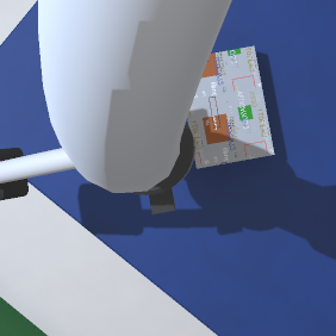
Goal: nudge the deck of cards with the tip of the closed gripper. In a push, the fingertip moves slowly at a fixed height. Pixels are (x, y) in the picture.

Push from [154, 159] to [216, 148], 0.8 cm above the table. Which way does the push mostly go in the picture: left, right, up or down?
right

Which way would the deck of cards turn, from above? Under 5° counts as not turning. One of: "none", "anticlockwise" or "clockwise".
anticlockwise
